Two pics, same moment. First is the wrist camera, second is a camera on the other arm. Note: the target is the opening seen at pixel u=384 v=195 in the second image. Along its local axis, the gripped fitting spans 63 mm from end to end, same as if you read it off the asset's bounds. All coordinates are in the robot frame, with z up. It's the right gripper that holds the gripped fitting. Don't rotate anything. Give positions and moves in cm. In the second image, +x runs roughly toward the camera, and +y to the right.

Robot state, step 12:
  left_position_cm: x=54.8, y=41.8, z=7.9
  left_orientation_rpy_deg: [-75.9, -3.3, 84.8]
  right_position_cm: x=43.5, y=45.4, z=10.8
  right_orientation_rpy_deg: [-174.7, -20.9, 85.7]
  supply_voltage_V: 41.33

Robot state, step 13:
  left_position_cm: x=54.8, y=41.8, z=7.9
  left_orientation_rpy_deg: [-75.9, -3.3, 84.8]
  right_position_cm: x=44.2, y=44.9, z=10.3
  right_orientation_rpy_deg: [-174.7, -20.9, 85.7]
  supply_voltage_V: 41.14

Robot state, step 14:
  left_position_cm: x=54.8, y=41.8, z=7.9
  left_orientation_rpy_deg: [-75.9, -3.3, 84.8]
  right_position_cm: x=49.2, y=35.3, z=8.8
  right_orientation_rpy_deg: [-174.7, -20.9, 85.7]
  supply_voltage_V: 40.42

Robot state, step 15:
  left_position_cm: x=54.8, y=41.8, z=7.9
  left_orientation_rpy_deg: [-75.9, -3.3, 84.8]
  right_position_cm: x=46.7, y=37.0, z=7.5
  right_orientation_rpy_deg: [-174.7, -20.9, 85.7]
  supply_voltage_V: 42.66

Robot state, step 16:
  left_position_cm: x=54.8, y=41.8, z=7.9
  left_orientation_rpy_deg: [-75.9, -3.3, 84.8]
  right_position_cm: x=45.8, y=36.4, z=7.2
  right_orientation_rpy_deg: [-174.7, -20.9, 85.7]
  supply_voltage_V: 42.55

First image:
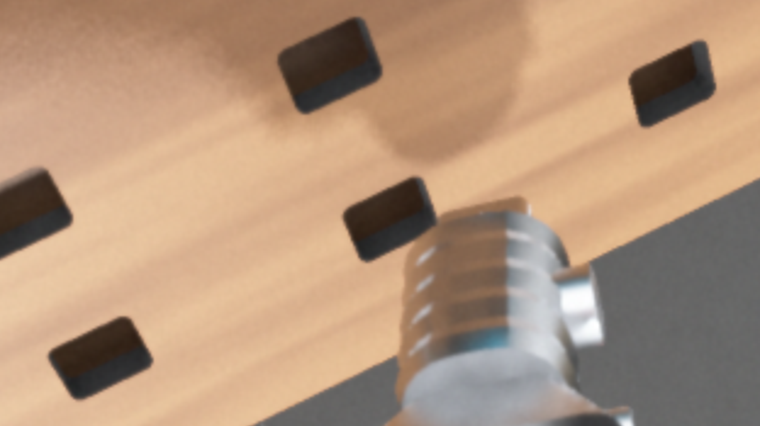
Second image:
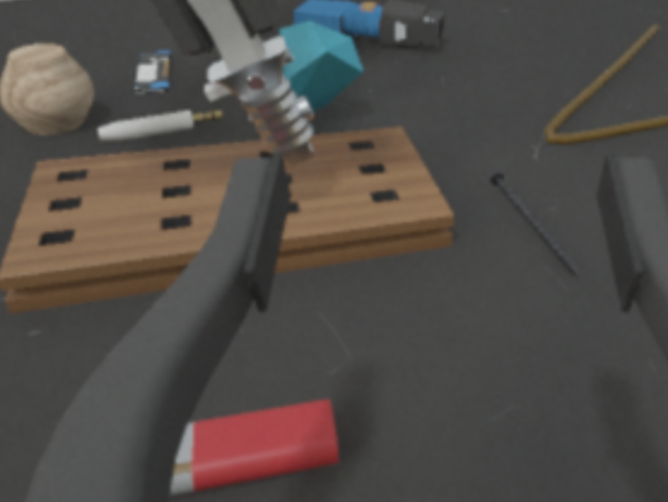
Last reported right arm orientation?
[-174.7, -20.9, 85.7]

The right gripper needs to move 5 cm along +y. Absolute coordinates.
x=45.8, y=41.4, z=7.2
